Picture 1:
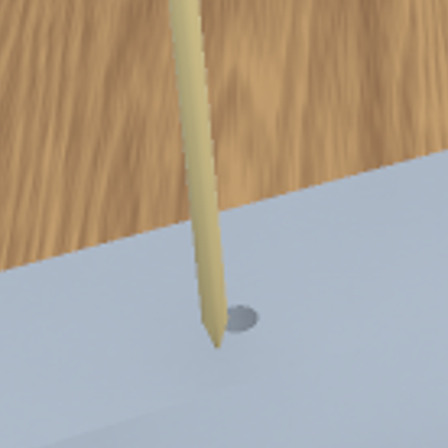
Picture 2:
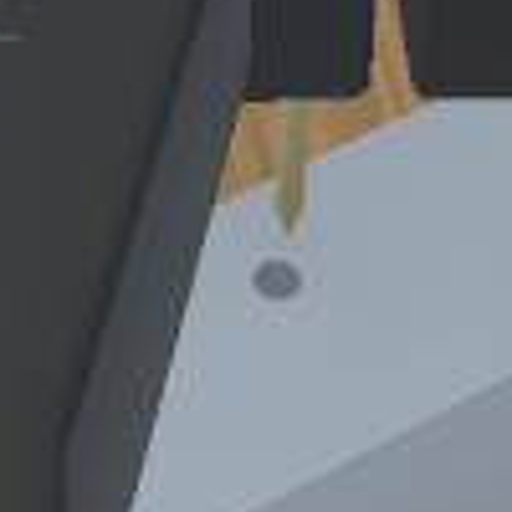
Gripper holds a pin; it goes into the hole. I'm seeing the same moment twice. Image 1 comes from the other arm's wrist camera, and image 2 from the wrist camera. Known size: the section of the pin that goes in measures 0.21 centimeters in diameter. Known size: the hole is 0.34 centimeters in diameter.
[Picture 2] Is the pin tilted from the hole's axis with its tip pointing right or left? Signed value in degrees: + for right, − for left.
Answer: 0

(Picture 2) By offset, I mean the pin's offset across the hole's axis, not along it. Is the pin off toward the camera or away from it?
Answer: away

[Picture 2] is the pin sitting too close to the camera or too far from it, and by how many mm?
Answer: too far from the camera, 3.9 mm

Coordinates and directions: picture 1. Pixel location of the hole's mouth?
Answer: [237, 319]

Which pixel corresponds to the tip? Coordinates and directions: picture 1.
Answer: [217, 348]

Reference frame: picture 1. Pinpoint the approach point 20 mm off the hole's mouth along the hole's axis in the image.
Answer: [219, 117]

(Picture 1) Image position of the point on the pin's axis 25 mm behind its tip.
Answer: [192, 87]

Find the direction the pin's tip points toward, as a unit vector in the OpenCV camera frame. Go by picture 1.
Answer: [-0.02, 0.83, 0.56]

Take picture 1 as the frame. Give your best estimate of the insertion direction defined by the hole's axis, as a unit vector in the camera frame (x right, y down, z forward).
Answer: [-0.02, 0.83, 0.56]

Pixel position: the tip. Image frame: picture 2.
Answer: [287, 233]

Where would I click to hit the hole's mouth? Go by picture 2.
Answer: [277, 279]

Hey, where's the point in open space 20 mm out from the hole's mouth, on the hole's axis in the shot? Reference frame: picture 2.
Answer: [288, 93]

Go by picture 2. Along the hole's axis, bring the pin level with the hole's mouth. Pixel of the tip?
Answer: [287, 234]

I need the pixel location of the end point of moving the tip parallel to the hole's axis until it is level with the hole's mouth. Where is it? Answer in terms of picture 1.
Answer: [217, 349]
